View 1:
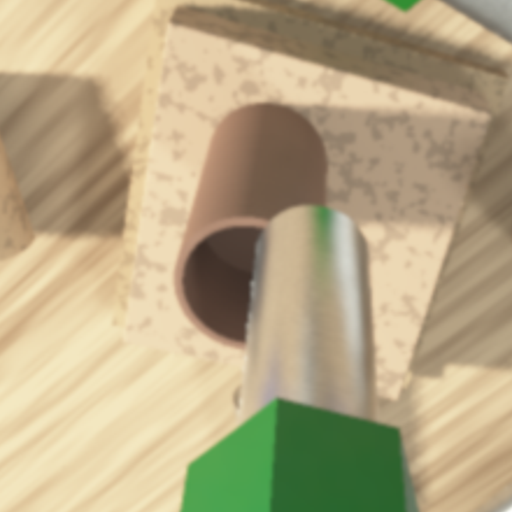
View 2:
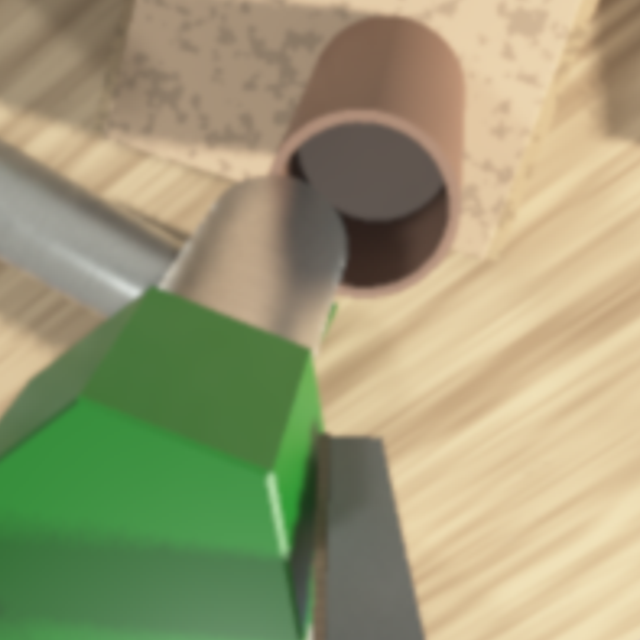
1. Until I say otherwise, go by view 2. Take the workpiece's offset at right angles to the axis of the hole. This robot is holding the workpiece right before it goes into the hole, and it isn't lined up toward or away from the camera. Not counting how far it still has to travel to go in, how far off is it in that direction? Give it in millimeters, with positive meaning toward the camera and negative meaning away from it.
-10.3 mm
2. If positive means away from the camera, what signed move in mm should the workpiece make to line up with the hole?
-10.3 mm
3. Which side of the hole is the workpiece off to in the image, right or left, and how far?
Left, 11.6 mm
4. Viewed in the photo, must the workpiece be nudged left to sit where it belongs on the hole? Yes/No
No
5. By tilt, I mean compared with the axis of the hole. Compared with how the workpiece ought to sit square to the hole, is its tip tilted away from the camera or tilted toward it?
Away from the camera
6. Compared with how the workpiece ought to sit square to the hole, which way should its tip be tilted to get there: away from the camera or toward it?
Toward it
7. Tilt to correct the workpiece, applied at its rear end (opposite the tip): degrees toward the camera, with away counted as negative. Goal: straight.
-3°
